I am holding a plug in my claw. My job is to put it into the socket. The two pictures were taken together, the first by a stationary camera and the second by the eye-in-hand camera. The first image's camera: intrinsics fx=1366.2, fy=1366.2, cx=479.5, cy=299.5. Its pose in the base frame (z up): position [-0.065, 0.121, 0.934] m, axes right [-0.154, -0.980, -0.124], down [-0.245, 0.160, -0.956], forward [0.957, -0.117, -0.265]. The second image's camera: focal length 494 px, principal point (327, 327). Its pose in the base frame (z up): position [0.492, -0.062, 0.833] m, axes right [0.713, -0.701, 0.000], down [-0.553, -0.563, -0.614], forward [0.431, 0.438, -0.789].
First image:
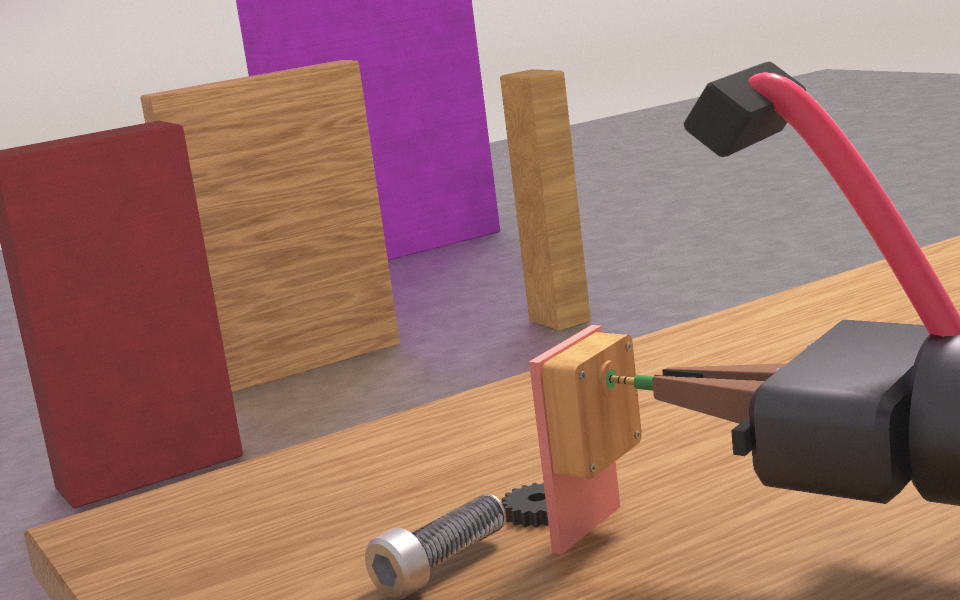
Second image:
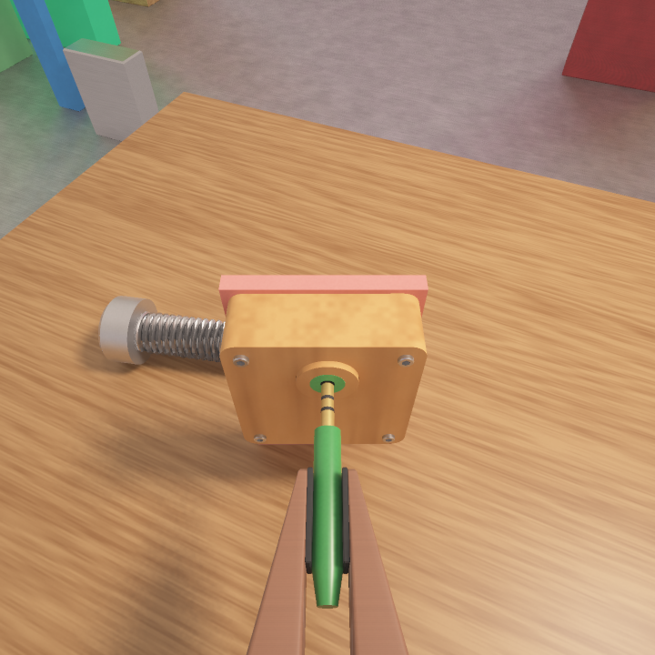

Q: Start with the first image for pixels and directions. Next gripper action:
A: It's lined up and straight, so push it straight in.
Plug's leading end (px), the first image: (611, 378)
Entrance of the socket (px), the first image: (611, 378)
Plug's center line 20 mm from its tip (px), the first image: (648, 382)
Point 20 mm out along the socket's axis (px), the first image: (648, 382)
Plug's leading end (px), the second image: (327, 384)
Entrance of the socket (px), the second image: (327, 384)
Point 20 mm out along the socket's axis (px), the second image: (327, 452)
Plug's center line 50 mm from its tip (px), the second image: (327, 586)
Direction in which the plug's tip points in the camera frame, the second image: [0.00, -0.79, 0.61]
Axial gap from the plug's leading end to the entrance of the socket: 0.2 mm
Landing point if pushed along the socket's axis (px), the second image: (327, 384)
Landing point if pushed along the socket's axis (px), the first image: (611, 378)
